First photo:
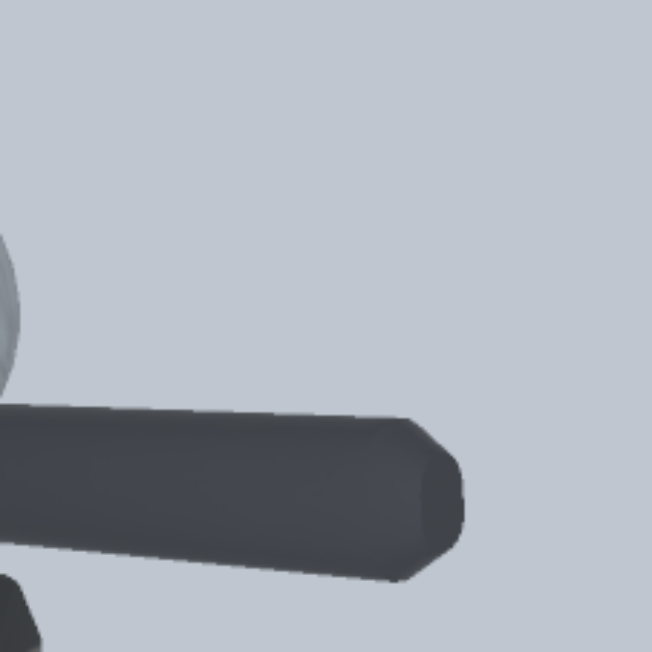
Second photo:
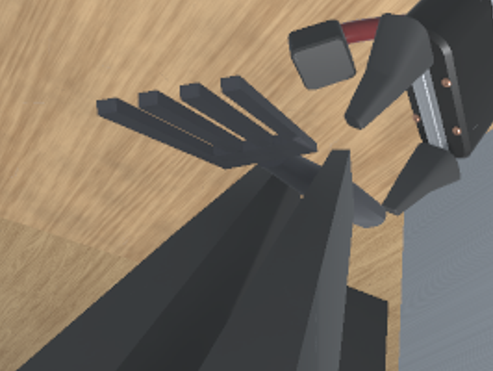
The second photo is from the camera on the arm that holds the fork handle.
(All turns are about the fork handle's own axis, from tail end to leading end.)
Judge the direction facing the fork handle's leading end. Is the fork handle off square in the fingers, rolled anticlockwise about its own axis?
no

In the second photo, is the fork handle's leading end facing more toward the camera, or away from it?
away

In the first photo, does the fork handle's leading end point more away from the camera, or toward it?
toward

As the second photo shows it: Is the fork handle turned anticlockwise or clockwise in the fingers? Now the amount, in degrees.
anticlockwise, 11°
